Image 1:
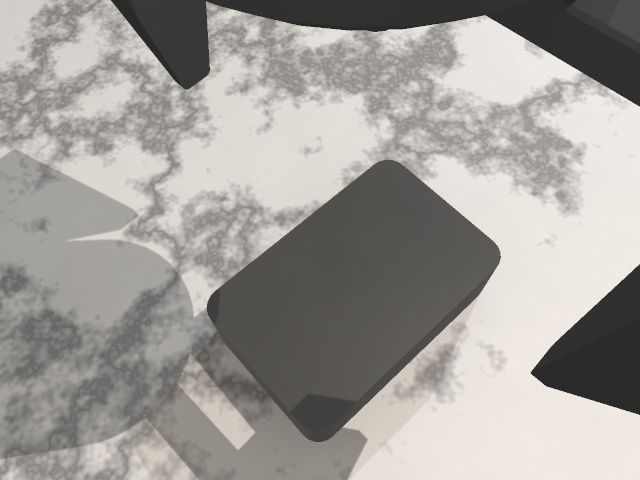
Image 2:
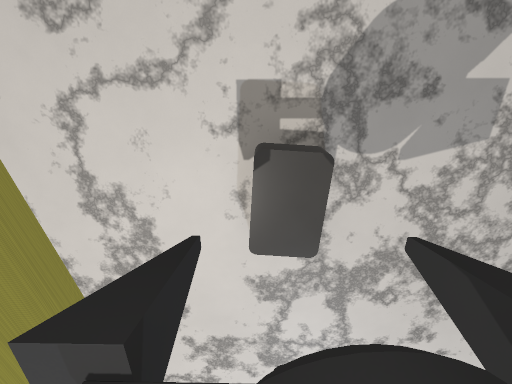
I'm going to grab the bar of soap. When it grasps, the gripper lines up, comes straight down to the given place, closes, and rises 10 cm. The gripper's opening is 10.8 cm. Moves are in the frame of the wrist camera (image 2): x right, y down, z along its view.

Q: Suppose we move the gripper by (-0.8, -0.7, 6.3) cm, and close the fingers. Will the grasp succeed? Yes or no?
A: Yes

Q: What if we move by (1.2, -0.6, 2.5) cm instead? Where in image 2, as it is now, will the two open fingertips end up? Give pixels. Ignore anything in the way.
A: (228, 223) and (400, 224)

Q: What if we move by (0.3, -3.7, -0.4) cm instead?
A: (203, 170) and (416, 170)

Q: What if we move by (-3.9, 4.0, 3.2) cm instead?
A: (152, 290) and (315, 292)

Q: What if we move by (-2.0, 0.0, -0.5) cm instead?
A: (159, 243) and (373, 245)

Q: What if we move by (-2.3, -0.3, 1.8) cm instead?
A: (170, 229) and (349, 230)

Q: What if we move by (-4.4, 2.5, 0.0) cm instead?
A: (118, 288) and (322, 290)

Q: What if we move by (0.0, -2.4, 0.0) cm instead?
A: (200, 196) and (405, 197)
